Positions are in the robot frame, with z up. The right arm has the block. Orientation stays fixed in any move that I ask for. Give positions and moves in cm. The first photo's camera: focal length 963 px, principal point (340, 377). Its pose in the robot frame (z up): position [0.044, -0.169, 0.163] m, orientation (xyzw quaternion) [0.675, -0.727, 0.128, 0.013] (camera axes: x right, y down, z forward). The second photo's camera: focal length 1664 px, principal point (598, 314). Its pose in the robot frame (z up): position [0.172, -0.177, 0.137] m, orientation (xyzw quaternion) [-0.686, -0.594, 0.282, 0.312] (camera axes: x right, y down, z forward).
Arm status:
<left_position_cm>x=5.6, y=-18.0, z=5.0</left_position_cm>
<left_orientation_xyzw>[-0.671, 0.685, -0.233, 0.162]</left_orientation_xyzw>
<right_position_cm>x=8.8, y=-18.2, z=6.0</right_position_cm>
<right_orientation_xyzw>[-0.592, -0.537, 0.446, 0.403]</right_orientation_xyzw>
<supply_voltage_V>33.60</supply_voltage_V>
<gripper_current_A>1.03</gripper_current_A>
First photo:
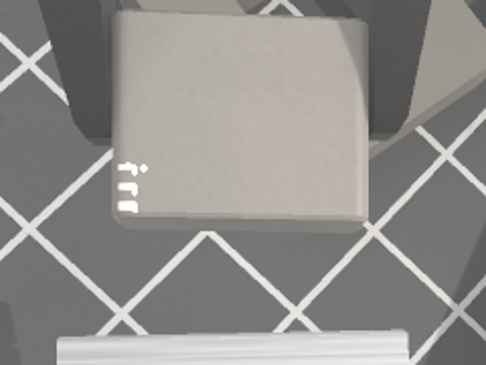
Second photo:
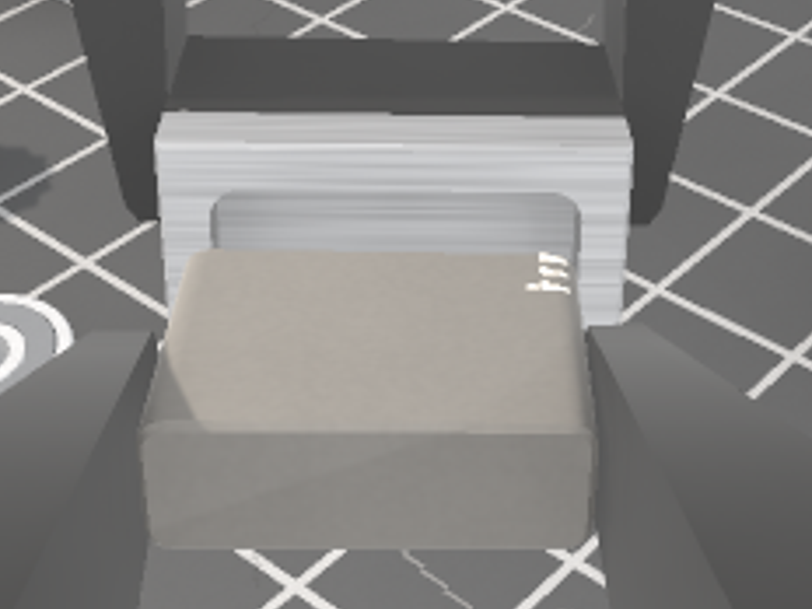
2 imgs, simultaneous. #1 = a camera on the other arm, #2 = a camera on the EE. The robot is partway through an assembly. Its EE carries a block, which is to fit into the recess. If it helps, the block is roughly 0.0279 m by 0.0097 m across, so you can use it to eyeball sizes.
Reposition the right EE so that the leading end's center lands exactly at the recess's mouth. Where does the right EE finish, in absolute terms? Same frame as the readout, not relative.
x=7.6, y=-18.1, z=5.6
